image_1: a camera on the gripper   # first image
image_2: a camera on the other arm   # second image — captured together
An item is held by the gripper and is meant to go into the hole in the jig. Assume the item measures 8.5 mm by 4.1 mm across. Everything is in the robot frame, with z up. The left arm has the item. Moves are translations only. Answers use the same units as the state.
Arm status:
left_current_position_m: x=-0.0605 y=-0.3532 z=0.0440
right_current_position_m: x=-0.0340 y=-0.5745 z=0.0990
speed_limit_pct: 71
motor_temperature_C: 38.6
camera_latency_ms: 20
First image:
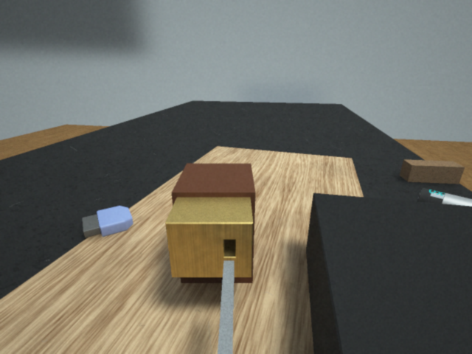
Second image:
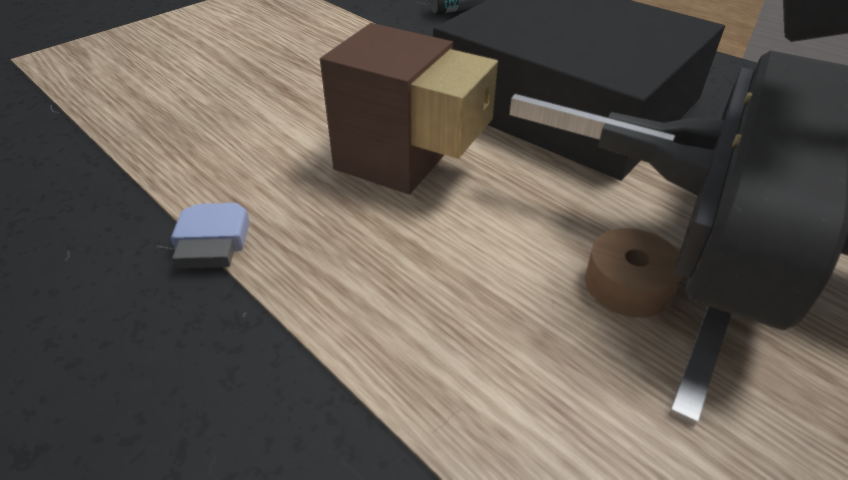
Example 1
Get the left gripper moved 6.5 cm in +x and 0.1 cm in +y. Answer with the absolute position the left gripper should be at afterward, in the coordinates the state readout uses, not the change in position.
x=0.0045 y=-0.3522 z=0.0440
